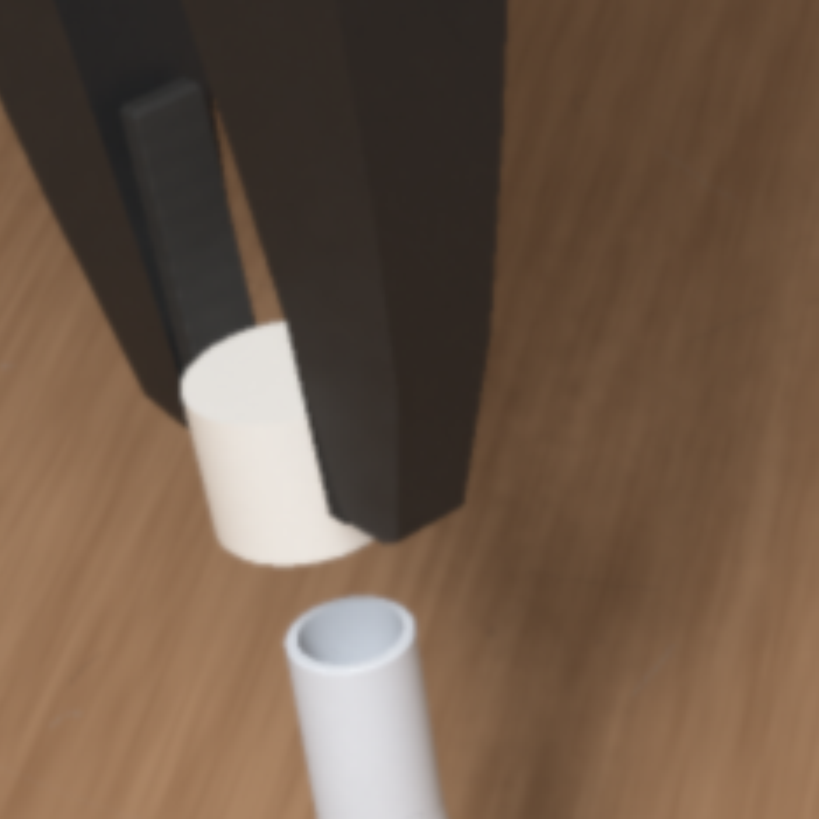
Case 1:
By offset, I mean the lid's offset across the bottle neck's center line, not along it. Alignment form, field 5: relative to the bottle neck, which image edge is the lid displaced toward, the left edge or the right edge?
Left edge
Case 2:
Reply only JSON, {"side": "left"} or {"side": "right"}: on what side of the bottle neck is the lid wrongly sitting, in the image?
{"side": "left"}
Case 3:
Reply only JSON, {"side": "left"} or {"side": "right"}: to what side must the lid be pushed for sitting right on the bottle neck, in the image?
{"side": "right"}
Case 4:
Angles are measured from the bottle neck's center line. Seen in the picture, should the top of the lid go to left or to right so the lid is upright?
right
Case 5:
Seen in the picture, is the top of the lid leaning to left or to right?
left
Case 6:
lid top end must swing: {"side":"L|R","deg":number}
{"side":"R","deg":2}
